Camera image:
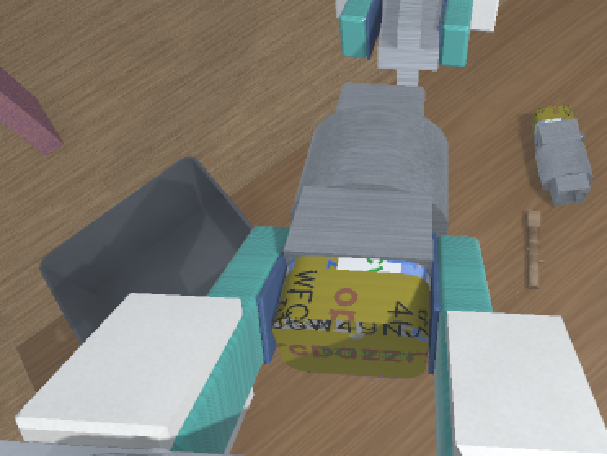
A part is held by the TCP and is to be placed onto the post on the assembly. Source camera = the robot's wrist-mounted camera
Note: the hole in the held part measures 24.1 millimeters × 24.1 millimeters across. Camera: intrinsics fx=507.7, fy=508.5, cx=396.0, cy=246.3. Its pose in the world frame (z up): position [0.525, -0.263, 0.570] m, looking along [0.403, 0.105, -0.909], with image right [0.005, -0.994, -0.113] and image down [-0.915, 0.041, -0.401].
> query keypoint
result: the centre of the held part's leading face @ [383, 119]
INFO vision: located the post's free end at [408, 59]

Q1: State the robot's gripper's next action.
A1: Shift the part 7 mm to the right and 4 mm nearer to the camera. Then guide it straight on.
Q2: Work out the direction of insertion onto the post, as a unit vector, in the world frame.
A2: [0.96, -0.02, -0.28]
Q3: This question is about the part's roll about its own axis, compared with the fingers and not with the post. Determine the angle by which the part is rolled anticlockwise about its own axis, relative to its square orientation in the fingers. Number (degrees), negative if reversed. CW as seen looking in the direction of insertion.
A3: 0
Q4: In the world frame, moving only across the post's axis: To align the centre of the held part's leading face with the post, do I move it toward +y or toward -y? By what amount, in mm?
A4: -y, 7 mm
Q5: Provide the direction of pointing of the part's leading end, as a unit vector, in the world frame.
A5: [0.96, -0.03, -0.28]
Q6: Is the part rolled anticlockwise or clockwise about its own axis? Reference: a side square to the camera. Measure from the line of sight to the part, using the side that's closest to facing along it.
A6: anticlockwise
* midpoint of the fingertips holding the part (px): [365, 258]
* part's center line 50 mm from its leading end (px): [368, 231]
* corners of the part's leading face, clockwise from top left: [341, 81], [425, 85], [421, 152], [347, 148]
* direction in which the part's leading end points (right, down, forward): [0.07, -0.76, 0.64]
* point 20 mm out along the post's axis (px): [405, 90]
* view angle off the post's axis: 30°
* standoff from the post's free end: 32 mm
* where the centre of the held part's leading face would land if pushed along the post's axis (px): [389, 66]
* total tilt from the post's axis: 1°
